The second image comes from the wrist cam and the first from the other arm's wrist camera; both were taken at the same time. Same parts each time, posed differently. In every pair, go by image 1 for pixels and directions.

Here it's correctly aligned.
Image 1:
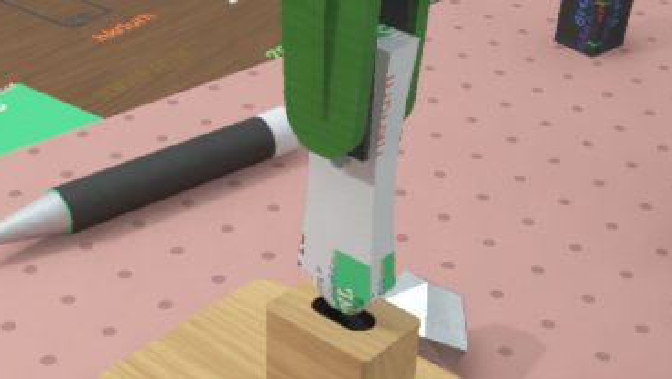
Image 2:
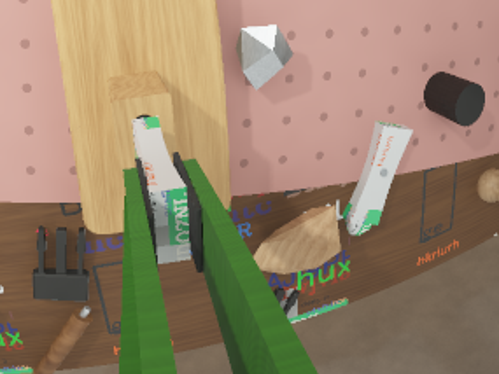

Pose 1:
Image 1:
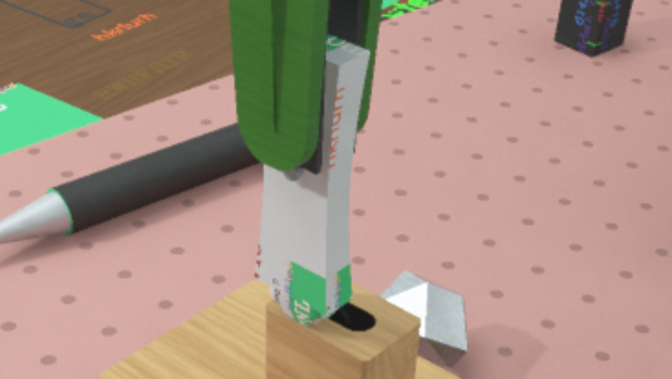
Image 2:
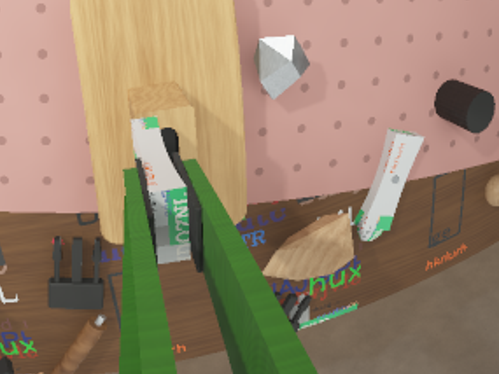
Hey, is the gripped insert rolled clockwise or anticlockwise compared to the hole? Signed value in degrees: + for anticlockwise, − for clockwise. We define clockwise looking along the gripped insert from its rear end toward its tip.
0
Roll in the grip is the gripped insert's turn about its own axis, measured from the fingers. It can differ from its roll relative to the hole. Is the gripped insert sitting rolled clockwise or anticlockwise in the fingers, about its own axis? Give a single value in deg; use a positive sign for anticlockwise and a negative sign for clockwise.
0
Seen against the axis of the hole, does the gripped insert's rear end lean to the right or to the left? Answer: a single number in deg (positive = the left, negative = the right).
0
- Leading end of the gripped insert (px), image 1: (302, 318)

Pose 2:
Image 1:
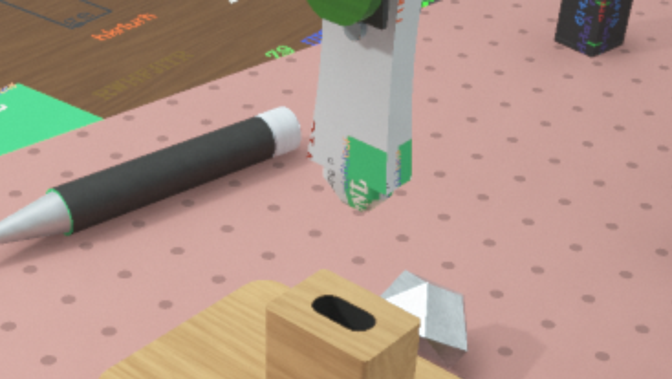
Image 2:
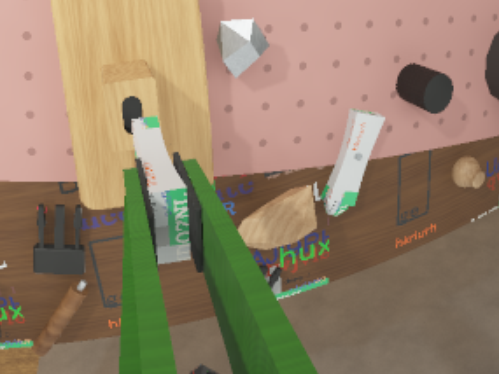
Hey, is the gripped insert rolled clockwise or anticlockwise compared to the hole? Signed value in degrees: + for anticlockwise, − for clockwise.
0
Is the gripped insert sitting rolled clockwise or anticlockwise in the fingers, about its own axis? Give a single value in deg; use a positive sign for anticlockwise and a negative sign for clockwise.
0
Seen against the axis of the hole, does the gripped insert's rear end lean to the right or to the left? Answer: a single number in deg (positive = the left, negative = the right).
0
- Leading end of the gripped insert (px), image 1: (356, 203)

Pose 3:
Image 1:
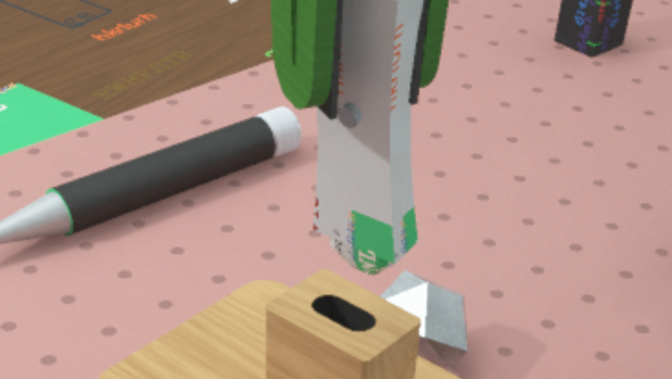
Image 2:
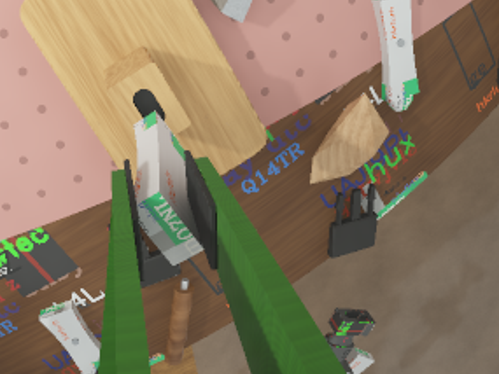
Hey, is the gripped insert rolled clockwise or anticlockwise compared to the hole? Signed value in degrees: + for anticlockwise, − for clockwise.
4
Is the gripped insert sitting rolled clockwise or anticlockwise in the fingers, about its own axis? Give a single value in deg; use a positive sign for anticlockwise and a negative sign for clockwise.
29
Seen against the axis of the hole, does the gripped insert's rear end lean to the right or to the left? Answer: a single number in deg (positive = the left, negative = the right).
4
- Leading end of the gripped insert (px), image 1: (365, 266)
